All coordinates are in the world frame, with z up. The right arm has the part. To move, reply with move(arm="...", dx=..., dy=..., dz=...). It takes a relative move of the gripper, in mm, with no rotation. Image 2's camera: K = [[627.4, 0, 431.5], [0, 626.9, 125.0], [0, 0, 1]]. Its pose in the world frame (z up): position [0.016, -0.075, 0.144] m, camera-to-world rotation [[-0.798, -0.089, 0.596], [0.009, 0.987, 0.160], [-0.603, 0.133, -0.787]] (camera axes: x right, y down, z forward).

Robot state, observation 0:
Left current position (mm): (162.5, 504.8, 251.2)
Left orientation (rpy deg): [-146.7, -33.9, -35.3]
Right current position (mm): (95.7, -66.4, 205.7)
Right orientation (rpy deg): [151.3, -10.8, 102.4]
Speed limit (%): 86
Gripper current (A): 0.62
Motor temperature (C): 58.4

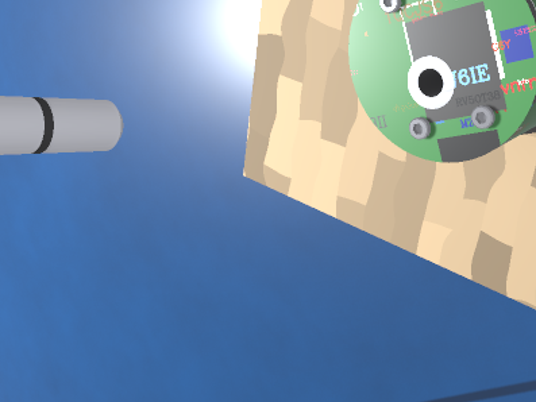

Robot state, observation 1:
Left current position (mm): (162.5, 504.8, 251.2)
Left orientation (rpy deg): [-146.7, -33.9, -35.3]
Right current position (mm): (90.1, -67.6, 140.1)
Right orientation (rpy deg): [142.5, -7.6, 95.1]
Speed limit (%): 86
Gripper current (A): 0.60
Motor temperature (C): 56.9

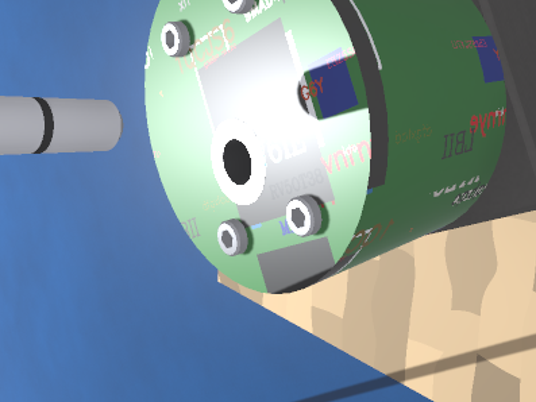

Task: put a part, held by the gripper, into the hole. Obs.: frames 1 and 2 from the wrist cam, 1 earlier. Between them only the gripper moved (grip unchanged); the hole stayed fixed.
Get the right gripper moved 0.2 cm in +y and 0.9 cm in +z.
move(arm="right", dx=0.0, dy=2.0, dz=9.0)
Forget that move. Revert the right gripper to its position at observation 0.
move(arm="right", dx=5.6, dy=1.2, dz=65.6)
